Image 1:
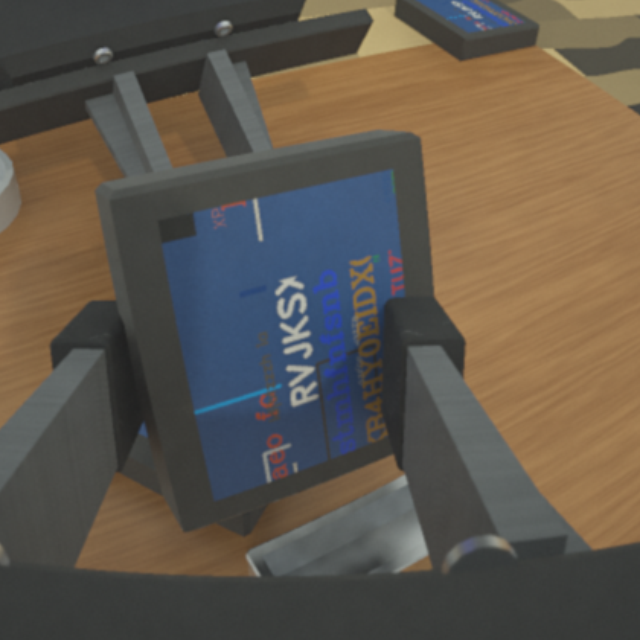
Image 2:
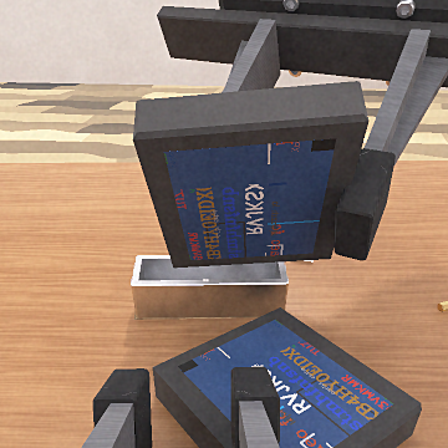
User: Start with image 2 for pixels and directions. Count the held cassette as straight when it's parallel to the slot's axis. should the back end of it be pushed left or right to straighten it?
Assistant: right

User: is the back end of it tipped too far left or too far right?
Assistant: left

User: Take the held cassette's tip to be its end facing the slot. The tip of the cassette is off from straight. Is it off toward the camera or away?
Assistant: away

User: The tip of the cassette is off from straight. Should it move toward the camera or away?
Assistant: toward

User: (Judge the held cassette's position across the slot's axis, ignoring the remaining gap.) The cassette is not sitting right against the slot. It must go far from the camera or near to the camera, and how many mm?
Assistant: Far from the camera, by 9.2 mm.

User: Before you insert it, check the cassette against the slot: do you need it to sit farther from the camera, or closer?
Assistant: Farther

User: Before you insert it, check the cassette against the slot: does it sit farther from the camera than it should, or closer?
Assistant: Closer

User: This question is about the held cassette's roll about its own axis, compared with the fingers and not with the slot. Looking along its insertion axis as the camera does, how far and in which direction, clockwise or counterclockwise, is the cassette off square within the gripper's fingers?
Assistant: It's 25° counterclockwise off square in the fingers.

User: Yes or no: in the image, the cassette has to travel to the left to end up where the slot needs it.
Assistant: Yes
